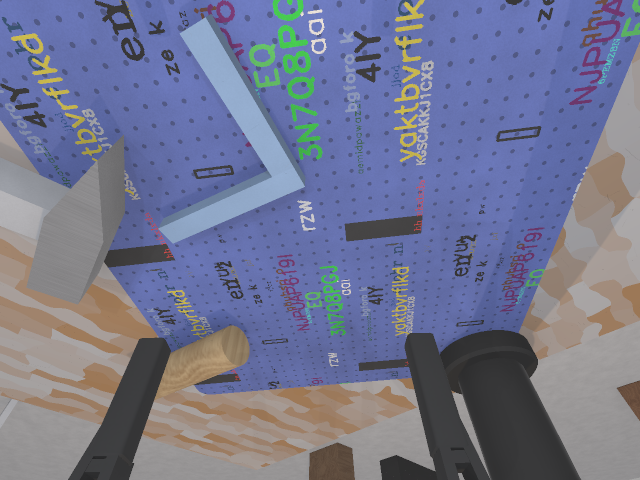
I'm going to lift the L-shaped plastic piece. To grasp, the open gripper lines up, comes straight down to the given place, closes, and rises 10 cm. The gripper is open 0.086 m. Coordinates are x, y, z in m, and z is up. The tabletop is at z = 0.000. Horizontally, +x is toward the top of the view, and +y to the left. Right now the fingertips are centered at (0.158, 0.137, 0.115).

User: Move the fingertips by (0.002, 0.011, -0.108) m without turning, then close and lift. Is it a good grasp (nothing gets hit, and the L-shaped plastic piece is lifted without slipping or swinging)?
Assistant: Yes.
